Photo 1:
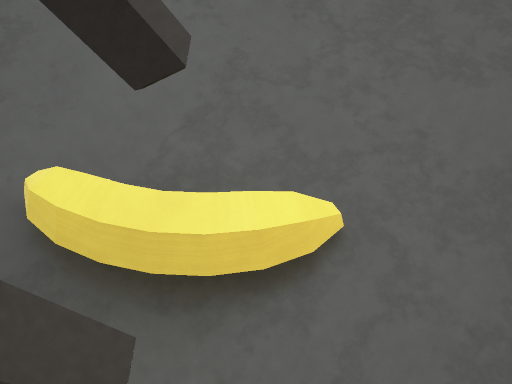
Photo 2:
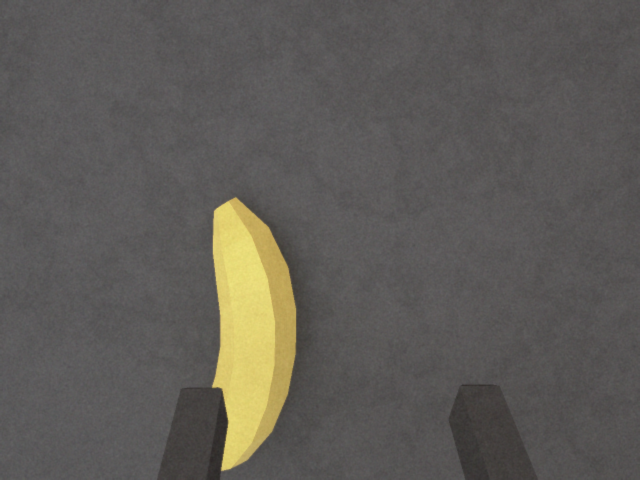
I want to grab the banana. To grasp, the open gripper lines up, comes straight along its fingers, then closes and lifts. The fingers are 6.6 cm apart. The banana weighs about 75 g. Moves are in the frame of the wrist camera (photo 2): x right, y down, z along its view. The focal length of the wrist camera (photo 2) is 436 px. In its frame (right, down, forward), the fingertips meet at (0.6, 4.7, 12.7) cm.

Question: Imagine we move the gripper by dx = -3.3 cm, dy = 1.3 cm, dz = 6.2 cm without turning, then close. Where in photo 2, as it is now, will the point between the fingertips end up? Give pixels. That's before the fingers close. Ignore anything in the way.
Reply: (256, 377)

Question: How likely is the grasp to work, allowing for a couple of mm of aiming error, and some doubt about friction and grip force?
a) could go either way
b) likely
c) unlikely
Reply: a
